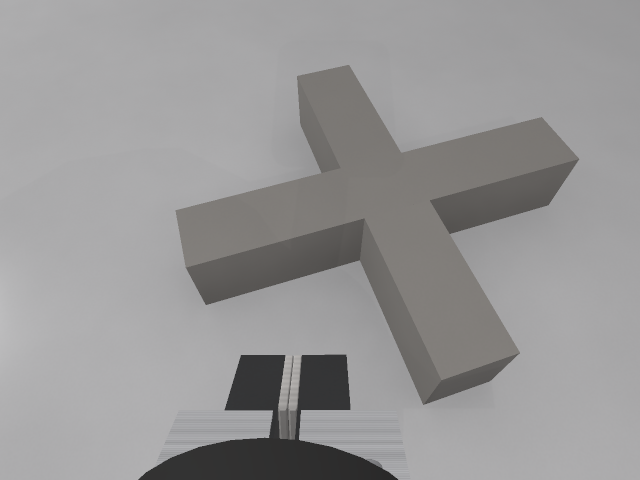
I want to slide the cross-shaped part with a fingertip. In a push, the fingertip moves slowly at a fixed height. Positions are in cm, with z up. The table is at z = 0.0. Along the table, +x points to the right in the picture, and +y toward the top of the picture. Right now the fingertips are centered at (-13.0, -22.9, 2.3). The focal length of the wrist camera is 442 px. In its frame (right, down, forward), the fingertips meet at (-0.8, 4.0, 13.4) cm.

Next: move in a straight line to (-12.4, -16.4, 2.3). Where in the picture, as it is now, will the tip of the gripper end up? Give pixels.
(316, 203)

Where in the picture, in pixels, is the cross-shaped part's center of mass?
(380, 207)

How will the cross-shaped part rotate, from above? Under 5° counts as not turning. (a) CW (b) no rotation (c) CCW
a
